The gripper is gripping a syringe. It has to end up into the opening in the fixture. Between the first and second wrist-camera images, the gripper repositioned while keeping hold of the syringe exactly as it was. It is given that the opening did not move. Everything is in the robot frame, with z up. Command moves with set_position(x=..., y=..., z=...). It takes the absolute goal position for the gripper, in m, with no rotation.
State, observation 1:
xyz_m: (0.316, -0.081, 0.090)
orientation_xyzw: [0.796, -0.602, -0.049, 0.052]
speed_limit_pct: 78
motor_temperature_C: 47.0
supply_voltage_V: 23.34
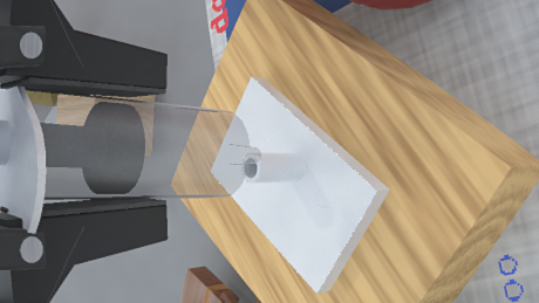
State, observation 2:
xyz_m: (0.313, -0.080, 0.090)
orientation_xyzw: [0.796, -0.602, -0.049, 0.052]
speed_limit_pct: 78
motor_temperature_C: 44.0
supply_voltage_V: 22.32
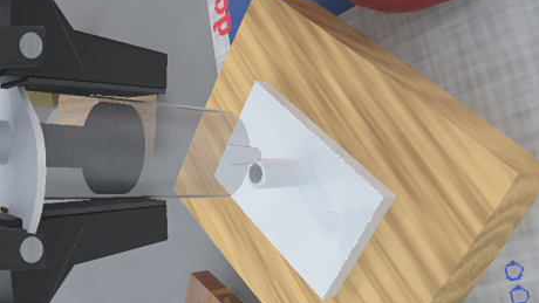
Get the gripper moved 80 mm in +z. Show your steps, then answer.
Now at (0.313, -0.080, 0.090)
Move by (0.000, 0.000, 0.080)
x: 0.313 + 0.000 = 0.313
y: -0.080 + 0.000 = -0.080
z: 0.090 + 0.080 = 0.170
Final answer: set_position(x=0.313, y=-0.080, z=0.170)
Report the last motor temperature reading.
44.0 C
